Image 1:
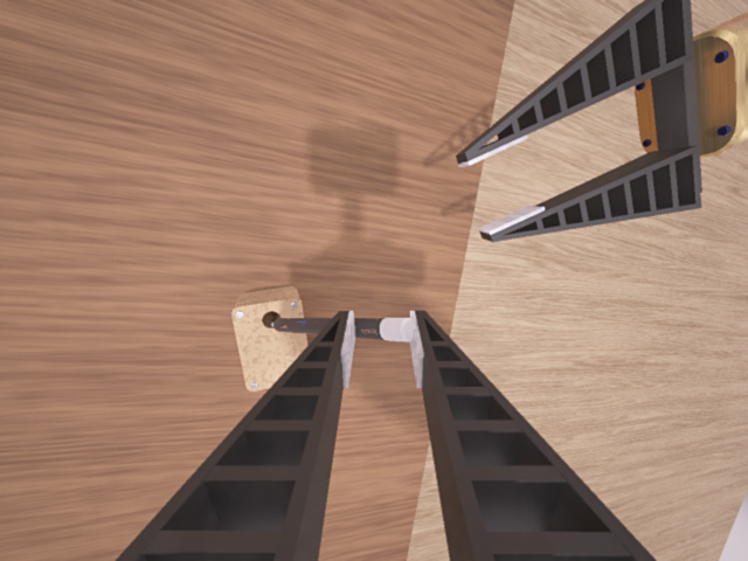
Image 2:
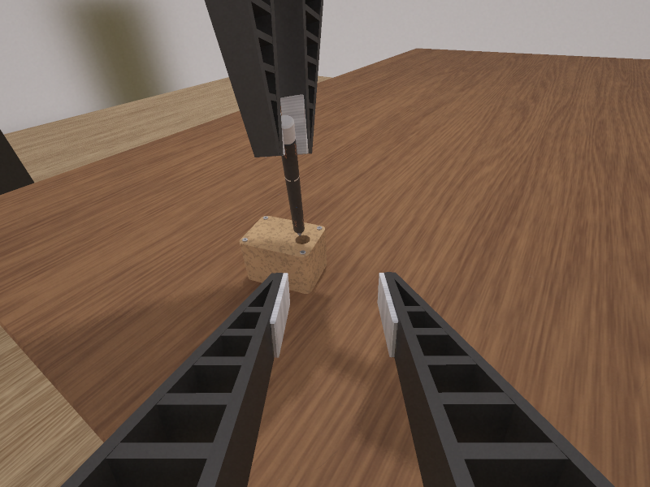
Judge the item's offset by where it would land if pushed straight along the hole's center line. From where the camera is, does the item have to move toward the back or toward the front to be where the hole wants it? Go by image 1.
front

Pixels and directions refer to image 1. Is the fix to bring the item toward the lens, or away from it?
Toward the lens, 2.7 mm.

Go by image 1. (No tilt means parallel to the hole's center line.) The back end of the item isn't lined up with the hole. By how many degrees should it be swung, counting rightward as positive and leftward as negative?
-22°

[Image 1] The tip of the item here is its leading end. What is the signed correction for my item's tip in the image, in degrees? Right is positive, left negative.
22°

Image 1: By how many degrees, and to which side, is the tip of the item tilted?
22° to the left

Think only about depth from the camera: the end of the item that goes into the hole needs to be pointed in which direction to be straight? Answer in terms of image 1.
Toward the camera
